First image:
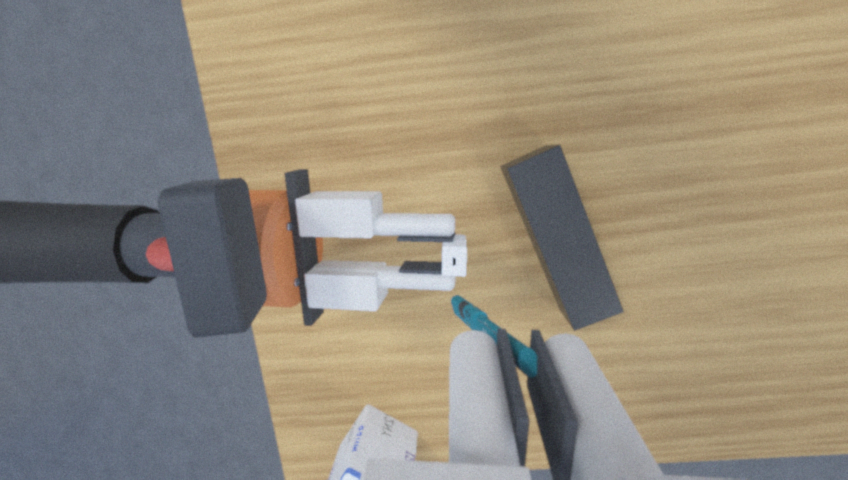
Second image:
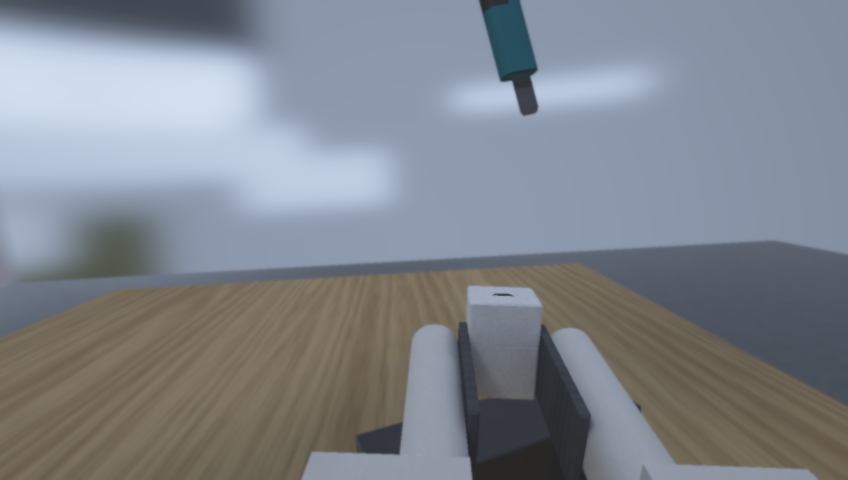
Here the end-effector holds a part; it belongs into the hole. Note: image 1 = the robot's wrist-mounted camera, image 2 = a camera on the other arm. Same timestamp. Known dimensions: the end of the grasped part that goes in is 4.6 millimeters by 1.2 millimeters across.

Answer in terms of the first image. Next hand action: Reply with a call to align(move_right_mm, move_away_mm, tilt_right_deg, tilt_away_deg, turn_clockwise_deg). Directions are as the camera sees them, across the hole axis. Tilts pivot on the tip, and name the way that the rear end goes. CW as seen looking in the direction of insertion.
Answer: align(0.3, -3.2, -11, 16, 17)
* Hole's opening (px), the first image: (454, 261)
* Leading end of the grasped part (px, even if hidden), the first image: (453, 301)
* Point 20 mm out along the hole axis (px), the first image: (454, 275)
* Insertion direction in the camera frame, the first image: [0.07, -0.29, 0.96]
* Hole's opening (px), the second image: (502, 294)
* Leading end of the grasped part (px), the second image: (529, 114)
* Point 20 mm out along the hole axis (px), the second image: (507, 212)
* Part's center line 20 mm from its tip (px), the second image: (506, 26)
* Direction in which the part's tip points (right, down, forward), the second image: [0.25, 0.97, -0.01]
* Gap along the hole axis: 42 mm
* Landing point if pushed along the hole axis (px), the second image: (516, 295)
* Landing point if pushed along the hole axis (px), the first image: (453, 267)
